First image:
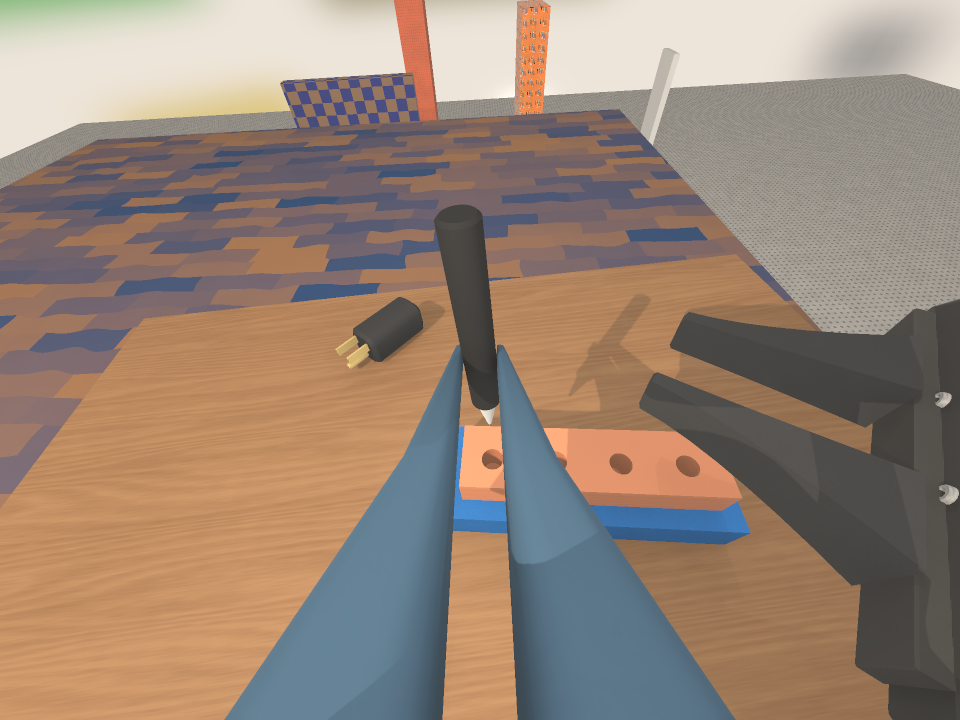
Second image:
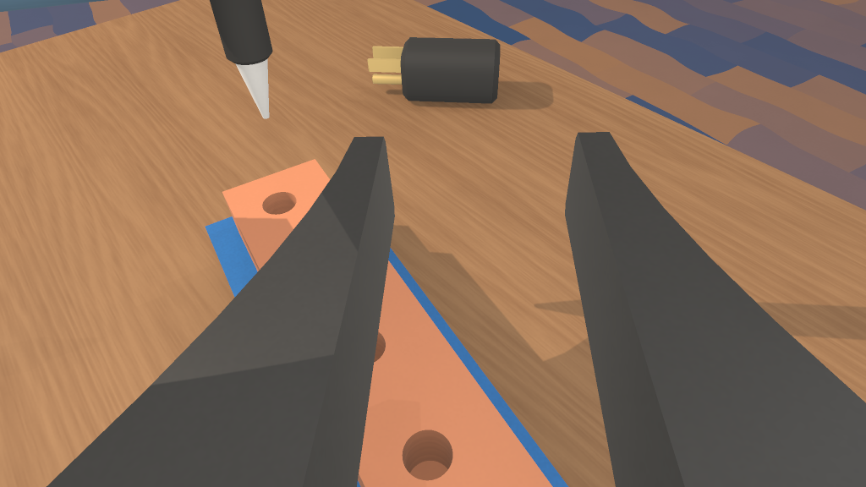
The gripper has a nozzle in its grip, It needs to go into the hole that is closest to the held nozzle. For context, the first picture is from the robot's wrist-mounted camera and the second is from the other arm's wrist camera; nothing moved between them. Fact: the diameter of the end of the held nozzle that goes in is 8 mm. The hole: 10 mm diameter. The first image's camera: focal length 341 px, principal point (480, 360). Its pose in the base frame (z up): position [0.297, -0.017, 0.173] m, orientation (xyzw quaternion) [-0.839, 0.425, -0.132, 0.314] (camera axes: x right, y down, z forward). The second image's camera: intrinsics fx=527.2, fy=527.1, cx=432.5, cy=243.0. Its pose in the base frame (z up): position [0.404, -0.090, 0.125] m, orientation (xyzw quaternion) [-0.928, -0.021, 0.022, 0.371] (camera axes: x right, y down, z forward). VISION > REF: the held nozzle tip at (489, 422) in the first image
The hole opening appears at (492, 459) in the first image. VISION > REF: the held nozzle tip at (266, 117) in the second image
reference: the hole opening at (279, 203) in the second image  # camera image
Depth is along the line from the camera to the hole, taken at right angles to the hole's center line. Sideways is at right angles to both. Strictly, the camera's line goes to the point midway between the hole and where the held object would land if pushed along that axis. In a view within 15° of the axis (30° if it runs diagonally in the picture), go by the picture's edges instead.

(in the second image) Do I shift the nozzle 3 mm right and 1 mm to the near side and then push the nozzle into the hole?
No. That move goes the wrong way. Tilt the nozzle's tail end 3.8° to the near side, pivoting on its tip. Move the nozzle 3 mm left and 1 mm to the near side. Then push it straight in.
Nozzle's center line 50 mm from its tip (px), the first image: (476, 334)
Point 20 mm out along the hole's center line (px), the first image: (491, 439)
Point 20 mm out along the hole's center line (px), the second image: (261, 147)
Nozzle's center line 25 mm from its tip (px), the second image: (240, 19)
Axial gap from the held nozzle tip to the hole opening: 28 mm
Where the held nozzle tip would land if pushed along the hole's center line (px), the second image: (289, 197)
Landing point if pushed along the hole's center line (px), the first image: (491, 452)
